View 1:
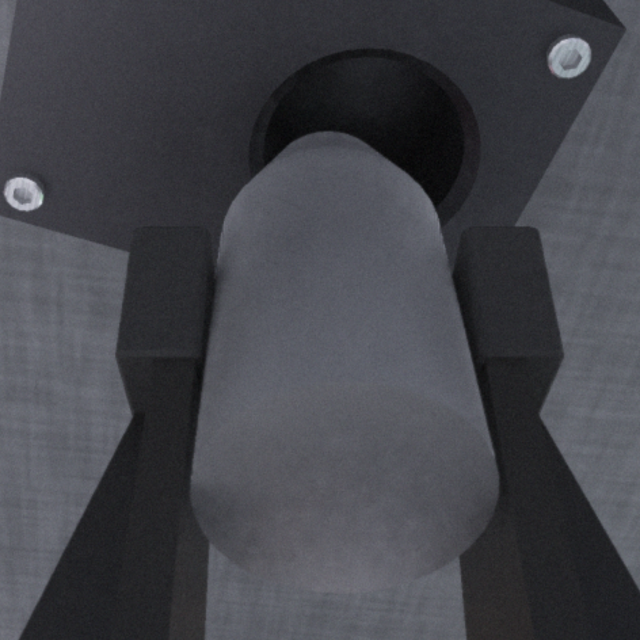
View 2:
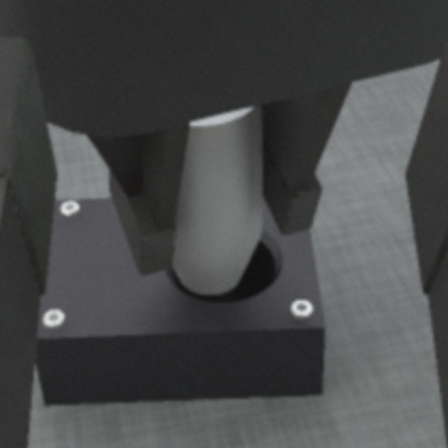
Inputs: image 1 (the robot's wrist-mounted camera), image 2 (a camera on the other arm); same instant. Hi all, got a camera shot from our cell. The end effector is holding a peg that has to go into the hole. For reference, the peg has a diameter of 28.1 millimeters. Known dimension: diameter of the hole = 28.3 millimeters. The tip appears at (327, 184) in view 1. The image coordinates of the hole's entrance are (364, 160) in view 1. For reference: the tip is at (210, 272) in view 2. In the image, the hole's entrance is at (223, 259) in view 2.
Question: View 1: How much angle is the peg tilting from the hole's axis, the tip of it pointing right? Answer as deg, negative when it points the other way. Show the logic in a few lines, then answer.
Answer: Tip at (327, 184)
50 mm back along its center line: (340, 433)
If it were straight, that would be at (340, 433)
The difference has a component of 0.0 px left
At about 10.17 px/mm, that's 0.0 / 10.17 = 0.0 mm
Its tail end leans asin(0.0 / 50) = 0° that way
So: 0
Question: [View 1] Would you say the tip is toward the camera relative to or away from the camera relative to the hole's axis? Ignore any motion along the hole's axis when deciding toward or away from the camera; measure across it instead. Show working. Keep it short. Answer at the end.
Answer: View 1: tip at (327, 184), hole at (364, 160)
View 2: tip at (210, 272), hole at (223, 259)
Let g be the gap along the axis, d the offset away from view 1's camera, and s the offset to the right in view 1
s ≈ -5.5 mm
In view 1 it looks 2.6 mm out along the axis: 0.47 g + 0.88 d + 0.04 s = 2.6
In view 2 it looks -3.3 mm out along the axis: 0.73 g - 0.62 d + 0.3 s = -3.3
Solving: g = 0.3 mm, d = 3.0 mm
So: Away
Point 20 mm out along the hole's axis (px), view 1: (374, 237)
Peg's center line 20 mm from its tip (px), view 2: (207, 215)
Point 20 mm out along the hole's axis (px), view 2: (221, 203)
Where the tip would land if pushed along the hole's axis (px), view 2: (210, 273)
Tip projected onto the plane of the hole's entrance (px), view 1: (327, 183)
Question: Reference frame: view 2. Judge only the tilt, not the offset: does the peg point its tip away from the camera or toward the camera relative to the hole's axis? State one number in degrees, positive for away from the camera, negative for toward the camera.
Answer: 0
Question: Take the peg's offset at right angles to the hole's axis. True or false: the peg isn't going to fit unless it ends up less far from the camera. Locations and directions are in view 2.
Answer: False
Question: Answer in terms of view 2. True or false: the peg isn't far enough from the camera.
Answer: True
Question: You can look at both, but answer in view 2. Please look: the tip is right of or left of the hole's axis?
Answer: Left
